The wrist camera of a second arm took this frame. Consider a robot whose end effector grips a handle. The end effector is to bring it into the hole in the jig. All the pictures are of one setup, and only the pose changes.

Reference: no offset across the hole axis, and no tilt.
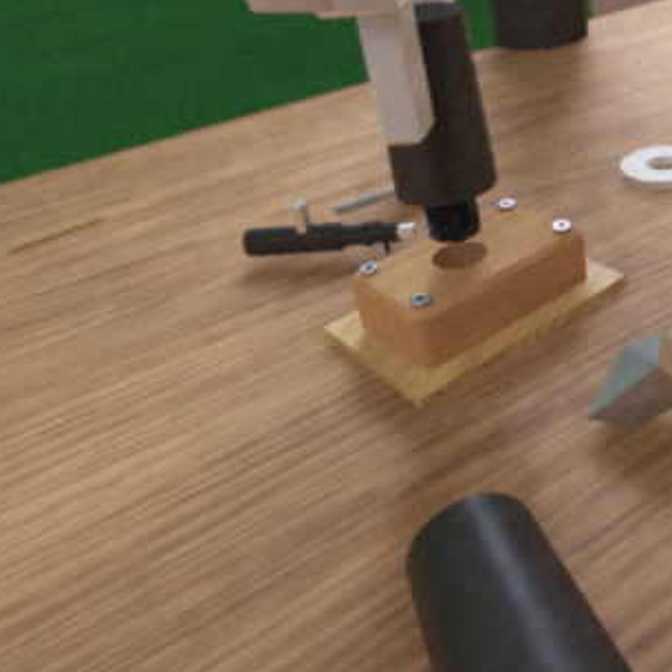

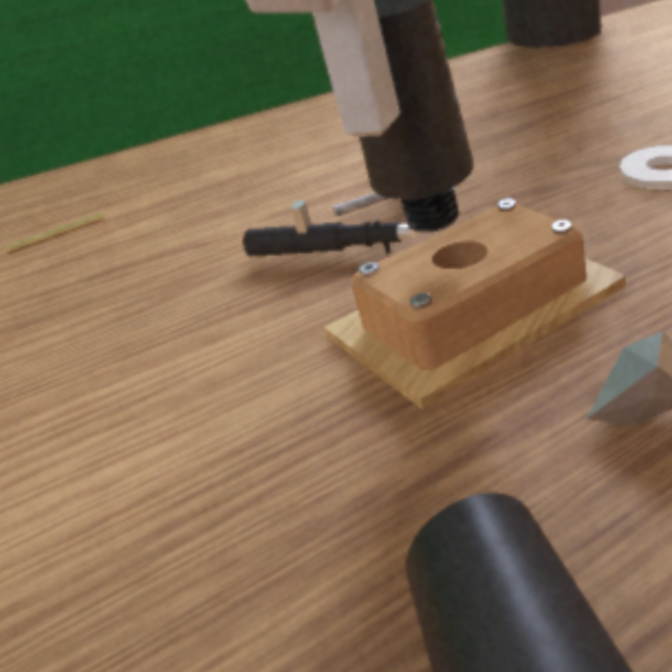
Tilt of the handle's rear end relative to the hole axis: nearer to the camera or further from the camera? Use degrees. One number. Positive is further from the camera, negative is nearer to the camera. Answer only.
-5.0
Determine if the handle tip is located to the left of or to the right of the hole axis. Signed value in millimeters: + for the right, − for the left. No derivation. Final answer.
-6

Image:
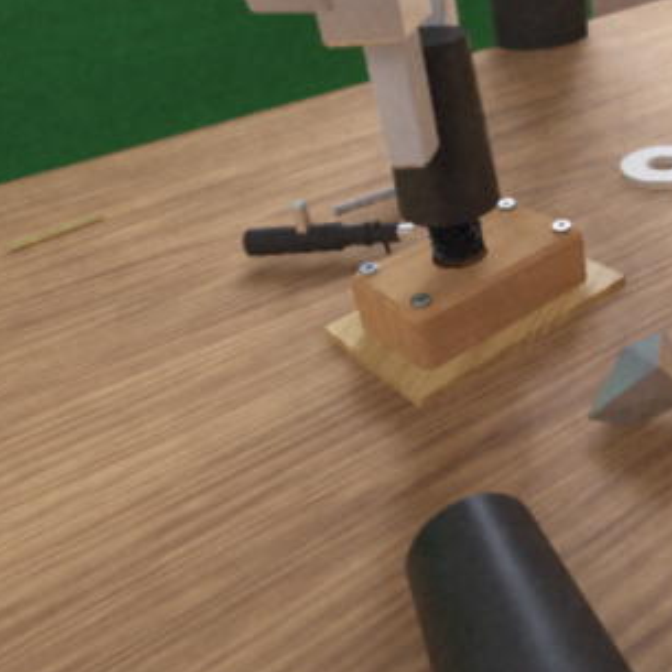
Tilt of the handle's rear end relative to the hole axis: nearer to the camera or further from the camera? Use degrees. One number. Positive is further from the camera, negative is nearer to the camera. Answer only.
+0.2
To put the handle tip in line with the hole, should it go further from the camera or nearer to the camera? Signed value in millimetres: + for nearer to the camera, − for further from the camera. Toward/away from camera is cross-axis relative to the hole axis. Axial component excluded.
0
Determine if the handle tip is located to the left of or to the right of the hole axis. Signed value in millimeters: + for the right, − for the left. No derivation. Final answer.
0

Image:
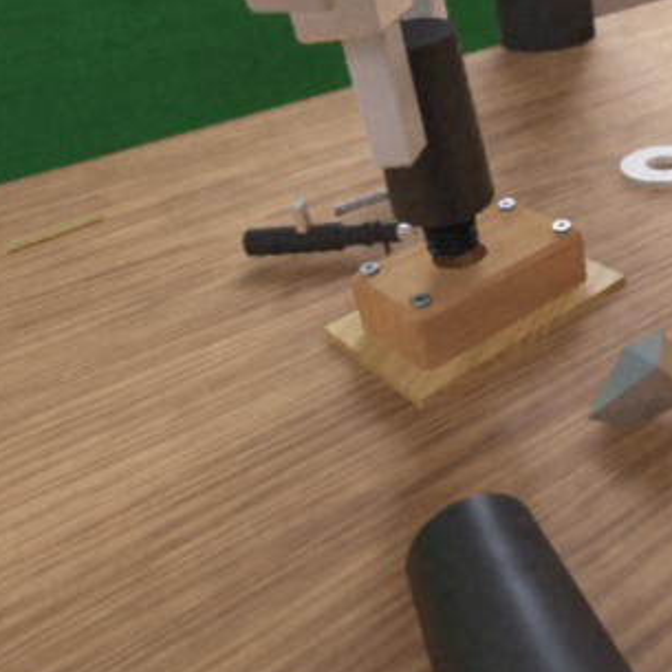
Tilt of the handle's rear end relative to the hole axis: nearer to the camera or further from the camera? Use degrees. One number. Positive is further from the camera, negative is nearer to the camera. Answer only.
-4.6
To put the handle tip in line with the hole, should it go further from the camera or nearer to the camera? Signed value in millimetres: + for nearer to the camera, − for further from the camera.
-2
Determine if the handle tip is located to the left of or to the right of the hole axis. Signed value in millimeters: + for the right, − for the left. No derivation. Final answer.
-1

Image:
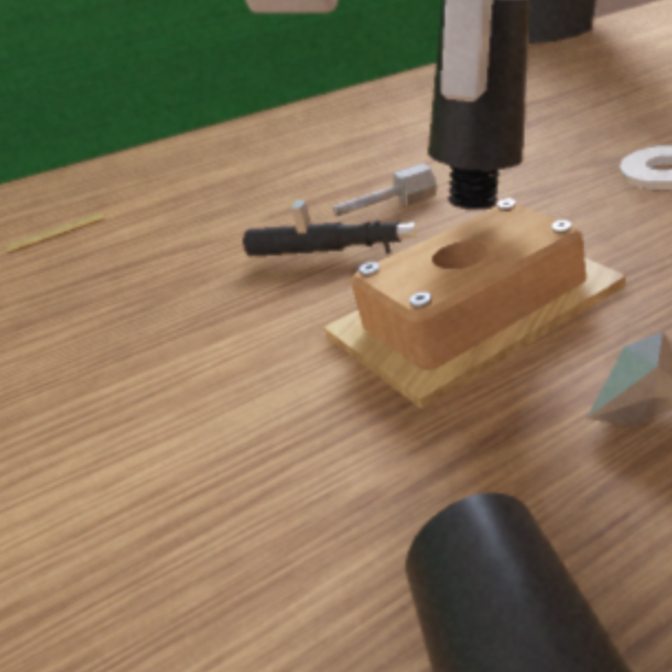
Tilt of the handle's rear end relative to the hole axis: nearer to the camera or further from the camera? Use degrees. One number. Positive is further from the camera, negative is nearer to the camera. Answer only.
+4.5
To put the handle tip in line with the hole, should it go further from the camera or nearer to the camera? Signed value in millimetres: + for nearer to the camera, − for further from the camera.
+19
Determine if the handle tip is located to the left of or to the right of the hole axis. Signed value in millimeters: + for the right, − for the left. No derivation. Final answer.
+7

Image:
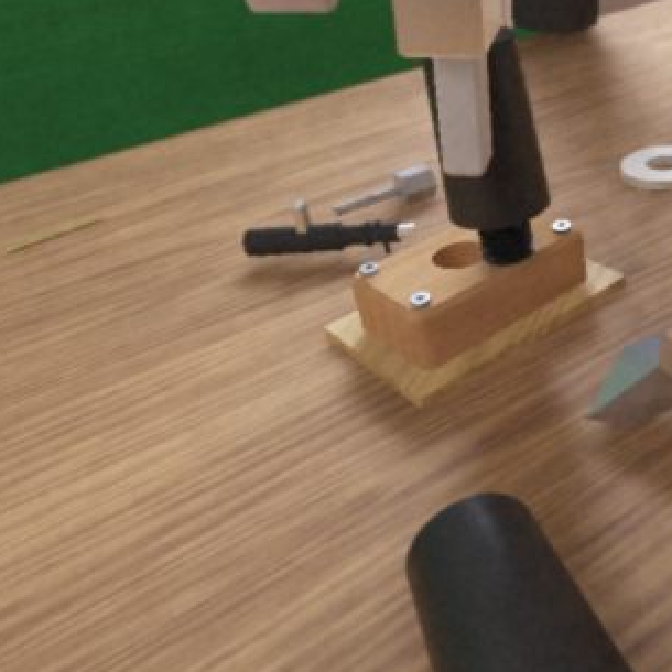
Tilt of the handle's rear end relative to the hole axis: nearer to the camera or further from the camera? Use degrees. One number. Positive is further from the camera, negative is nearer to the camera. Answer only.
+1.2
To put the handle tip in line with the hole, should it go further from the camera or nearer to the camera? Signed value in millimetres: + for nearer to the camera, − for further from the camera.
-5
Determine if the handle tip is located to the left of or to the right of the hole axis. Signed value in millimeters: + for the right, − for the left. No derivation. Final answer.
+14

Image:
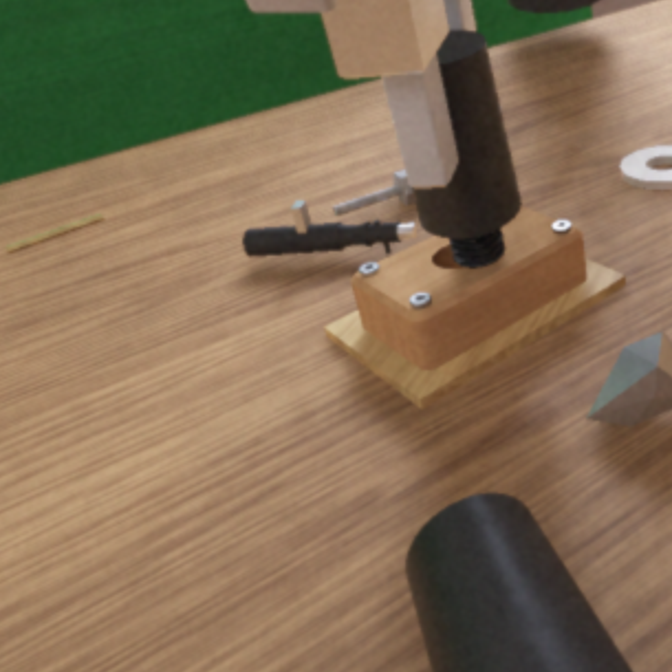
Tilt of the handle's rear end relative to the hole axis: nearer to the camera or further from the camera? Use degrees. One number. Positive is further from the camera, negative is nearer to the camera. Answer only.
-5.6
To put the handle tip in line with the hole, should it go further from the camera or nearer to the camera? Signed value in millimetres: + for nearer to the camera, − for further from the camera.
-3
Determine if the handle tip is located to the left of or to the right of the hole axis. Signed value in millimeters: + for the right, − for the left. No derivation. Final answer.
+6

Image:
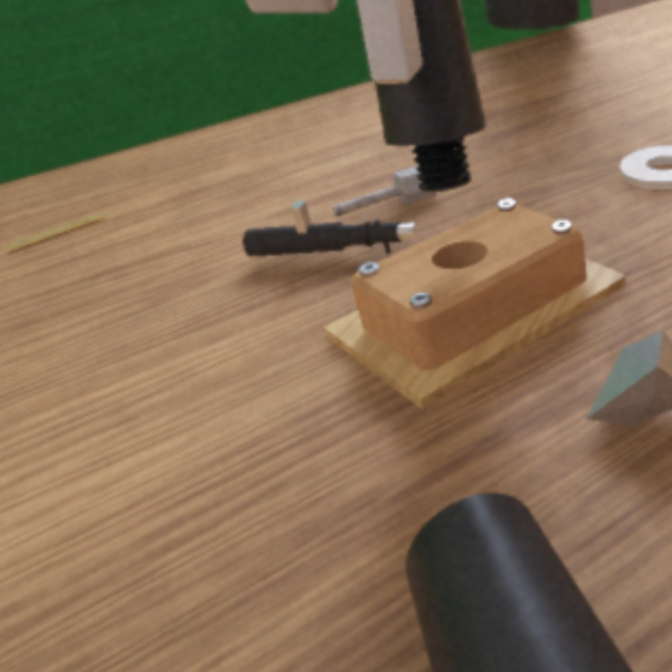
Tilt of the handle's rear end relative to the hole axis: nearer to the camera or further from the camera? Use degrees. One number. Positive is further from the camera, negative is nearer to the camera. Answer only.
+9.6
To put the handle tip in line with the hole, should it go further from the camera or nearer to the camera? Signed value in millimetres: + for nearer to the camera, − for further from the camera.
+6
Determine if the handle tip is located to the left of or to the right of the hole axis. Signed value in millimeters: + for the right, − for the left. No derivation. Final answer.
0
